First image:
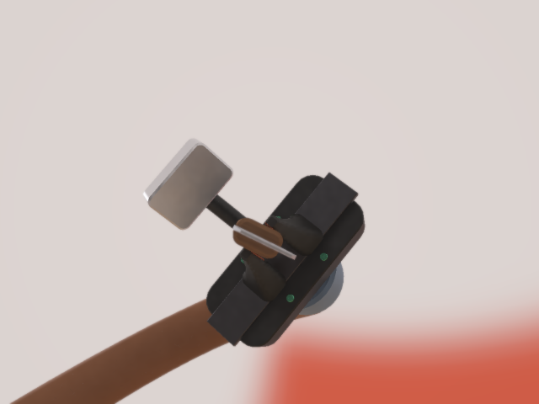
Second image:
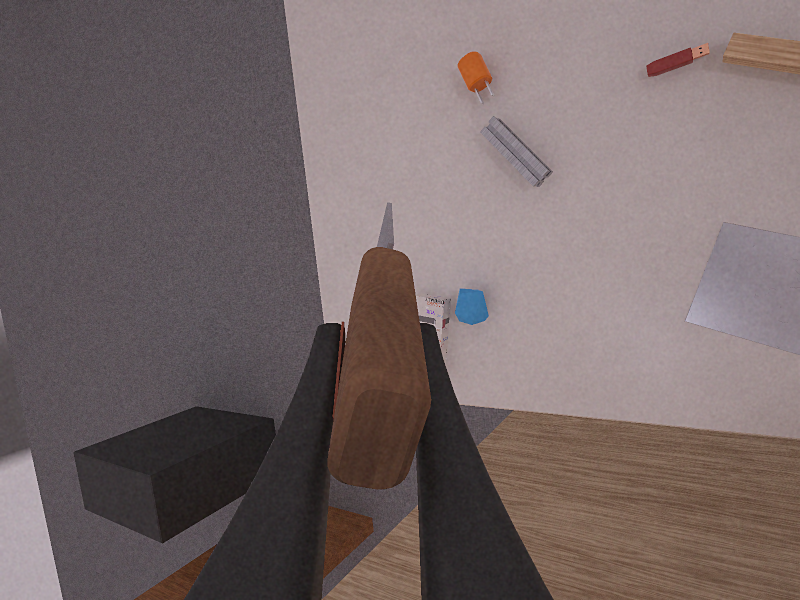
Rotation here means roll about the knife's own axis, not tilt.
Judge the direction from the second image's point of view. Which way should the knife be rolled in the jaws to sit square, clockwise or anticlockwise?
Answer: anticlockwise

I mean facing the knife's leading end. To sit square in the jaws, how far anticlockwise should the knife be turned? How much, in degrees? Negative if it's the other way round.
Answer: -13

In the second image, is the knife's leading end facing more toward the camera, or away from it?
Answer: away

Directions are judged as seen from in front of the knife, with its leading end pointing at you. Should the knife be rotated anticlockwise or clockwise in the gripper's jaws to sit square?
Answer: clockwise

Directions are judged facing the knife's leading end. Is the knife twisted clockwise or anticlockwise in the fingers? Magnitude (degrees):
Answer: anticlockwise, 13°
